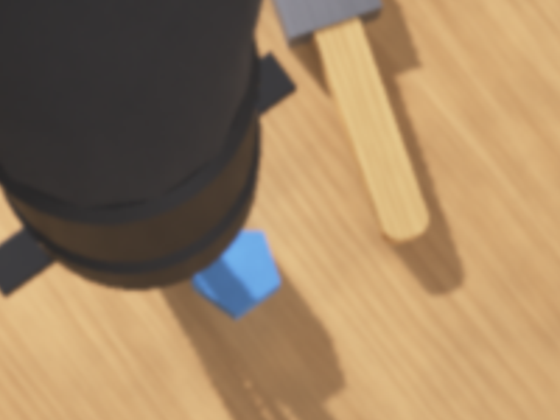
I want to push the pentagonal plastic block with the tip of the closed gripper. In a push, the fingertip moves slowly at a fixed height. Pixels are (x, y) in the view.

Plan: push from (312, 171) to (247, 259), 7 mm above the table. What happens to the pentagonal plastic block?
It slides along with almost no turn.

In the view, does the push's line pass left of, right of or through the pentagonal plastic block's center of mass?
Through it

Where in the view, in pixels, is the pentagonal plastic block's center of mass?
(235, 272)

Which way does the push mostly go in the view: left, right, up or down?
down
